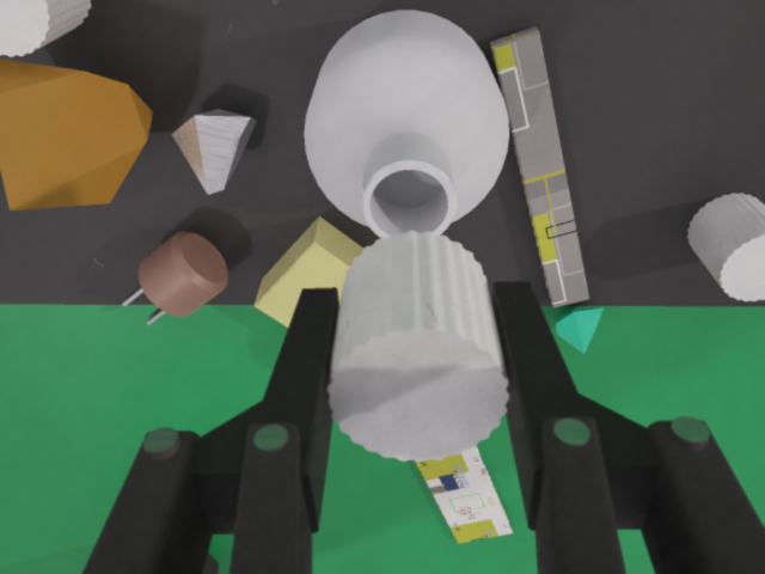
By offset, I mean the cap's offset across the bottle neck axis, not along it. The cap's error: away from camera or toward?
Toward the camera.
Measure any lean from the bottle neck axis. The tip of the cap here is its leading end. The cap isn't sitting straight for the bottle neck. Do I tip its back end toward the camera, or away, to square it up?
Away
